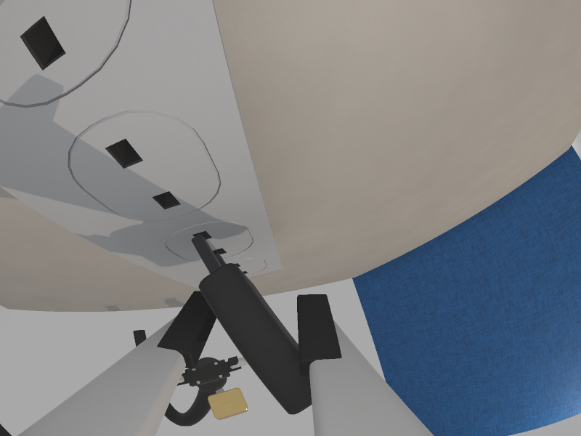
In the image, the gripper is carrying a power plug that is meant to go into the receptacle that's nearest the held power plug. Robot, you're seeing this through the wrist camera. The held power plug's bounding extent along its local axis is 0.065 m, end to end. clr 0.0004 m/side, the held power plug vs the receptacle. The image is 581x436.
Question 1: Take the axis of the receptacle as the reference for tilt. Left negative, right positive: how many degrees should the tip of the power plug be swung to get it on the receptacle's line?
19°

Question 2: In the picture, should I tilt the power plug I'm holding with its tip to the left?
No

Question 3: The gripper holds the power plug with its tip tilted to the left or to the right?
The tip is tilted to the left.

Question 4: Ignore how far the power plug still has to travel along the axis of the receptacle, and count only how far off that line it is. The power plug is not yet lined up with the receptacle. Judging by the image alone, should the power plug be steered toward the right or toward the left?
Toward the right

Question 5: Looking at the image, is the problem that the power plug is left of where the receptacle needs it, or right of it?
It's left of it.

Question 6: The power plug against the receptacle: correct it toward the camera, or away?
away

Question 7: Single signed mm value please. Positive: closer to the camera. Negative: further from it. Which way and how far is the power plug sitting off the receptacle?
5.7

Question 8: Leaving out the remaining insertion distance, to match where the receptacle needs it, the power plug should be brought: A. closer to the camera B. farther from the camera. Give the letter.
B

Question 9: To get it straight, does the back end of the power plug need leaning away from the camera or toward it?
Away from the camera

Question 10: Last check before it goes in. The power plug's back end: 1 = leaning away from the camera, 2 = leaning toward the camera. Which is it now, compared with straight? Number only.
2

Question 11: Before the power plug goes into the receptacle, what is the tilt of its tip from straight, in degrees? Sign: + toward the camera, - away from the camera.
-7°
